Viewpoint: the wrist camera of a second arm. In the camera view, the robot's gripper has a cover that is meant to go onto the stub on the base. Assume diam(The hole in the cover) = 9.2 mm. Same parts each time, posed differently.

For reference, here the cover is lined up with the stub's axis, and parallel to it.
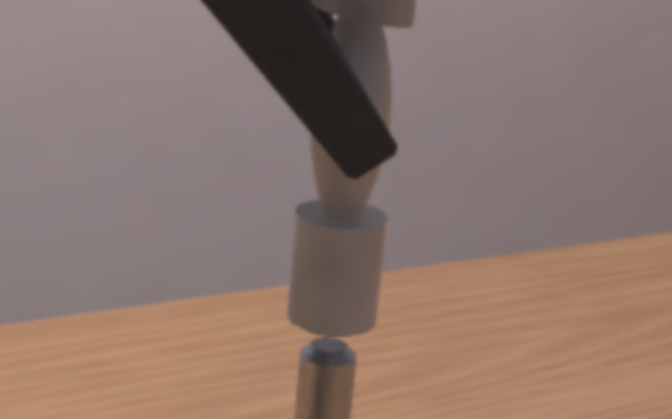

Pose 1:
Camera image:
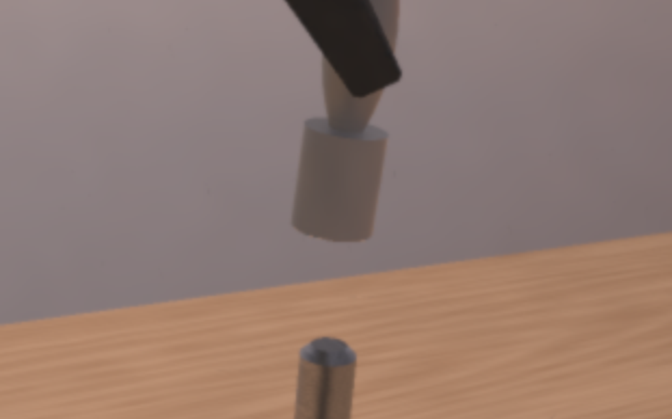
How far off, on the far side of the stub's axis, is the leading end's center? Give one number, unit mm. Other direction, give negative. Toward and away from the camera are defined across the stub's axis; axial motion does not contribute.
19.7
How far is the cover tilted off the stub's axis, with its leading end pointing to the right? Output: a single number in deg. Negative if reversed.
-3
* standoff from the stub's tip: 11.2 mm

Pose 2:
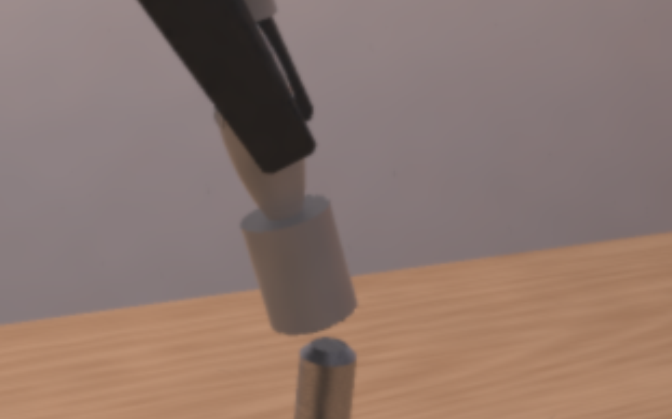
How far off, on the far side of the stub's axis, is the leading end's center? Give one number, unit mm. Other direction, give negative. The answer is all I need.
0.0
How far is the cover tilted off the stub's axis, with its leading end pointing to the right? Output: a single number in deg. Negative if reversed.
19
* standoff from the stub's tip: 4.4 mm
